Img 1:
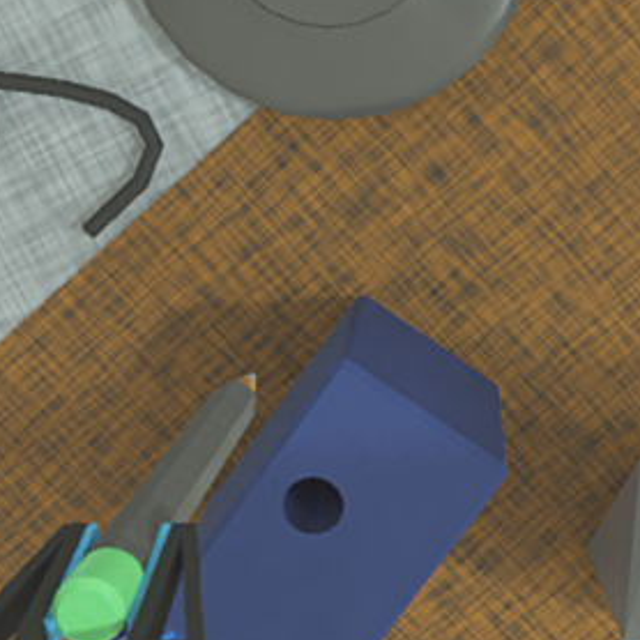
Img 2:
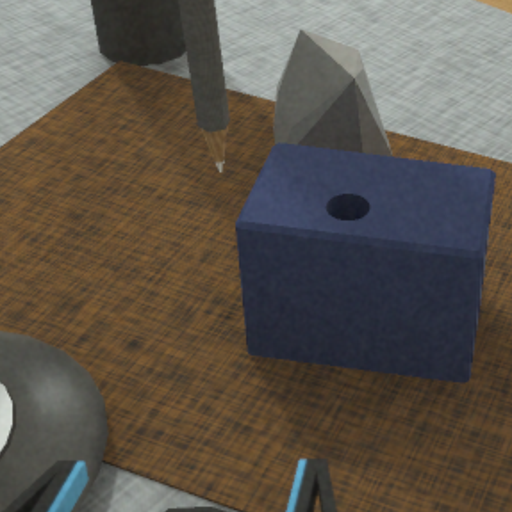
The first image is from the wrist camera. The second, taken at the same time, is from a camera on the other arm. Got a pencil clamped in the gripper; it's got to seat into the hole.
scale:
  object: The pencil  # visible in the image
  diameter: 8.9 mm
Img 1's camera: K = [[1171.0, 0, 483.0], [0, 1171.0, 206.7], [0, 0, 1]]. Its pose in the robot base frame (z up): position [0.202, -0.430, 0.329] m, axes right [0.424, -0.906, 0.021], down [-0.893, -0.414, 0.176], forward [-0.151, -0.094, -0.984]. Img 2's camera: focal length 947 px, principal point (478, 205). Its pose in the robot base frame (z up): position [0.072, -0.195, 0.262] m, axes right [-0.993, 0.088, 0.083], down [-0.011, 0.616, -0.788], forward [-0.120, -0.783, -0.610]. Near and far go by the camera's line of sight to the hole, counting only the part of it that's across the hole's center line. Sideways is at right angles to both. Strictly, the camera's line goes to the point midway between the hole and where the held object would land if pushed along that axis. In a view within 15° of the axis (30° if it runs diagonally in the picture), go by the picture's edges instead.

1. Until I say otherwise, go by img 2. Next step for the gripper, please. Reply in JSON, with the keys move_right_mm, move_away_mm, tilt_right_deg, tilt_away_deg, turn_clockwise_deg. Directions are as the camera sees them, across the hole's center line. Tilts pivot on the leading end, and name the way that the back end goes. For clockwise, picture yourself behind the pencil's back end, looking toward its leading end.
{"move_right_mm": 38.5, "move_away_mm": 21.6, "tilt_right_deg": 2, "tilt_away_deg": 2, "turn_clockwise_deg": 0}
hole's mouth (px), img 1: (313, 505)
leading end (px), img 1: (252, 376)
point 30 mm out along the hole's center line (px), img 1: (296, 565)
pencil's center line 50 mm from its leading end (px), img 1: (193, 461)
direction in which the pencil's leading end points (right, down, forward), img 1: [0.00, -0.14, 0.99]
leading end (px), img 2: (220, 171)
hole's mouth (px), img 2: (348, 207)
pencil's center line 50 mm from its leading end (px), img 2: (199, 19)
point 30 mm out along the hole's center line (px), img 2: (348, 133)
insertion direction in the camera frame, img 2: [-0.08, 0.79, 0.61]
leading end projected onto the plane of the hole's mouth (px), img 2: (229, 255)
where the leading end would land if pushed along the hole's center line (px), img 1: (276, 332)

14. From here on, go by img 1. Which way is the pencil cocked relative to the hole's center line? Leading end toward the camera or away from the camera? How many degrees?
away, 1°

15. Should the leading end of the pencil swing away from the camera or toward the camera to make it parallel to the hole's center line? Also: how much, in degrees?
toward, 1°

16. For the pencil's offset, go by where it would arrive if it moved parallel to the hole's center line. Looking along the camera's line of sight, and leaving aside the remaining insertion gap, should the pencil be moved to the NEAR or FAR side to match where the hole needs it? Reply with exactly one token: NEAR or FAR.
FAR

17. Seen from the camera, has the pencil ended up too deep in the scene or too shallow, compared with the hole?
Too shallow
